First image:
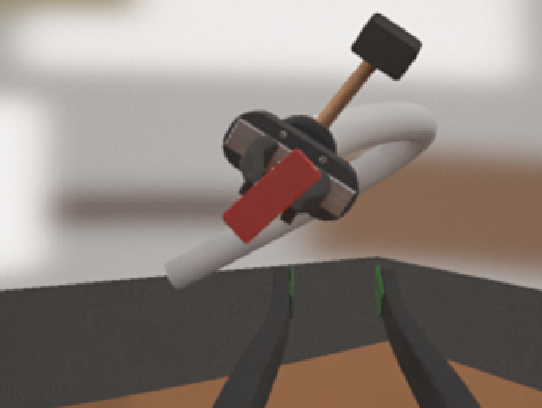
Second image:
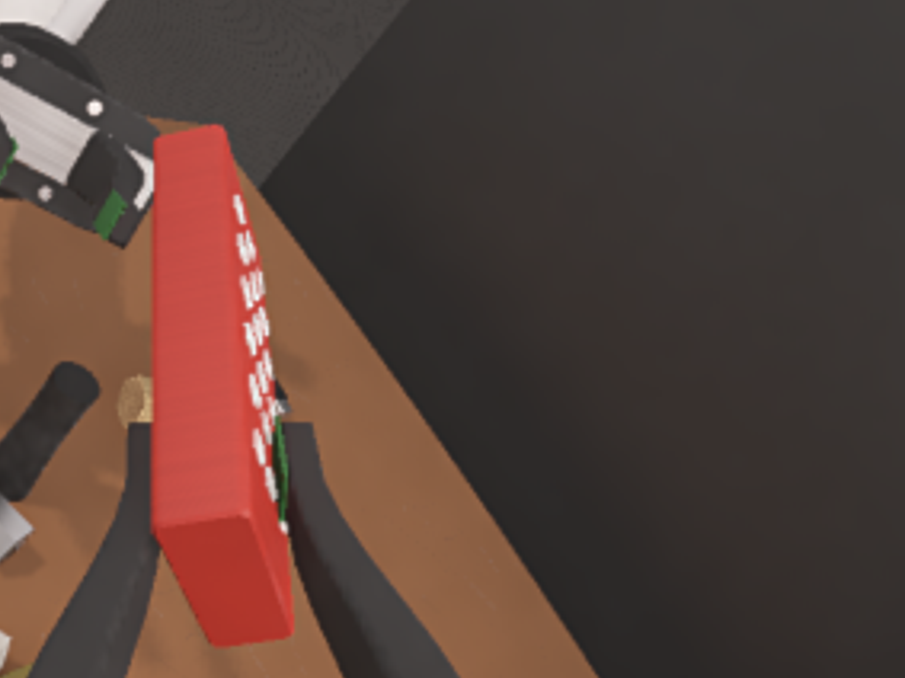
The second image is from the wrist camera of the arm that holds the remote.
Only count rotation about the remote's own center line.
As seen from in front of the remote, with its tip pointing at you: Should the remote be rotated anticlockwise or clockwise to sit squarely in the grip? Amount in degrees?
anticlockwise, 15.4°
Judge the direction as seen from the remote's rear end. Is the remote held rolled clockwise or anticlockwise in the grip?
anticlockwise
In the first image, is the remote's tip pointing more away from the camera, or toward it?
toward
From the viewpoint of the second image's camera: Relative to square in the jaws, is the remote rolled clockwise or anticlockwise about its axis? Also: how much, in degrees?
anticlockwise, 15.4°
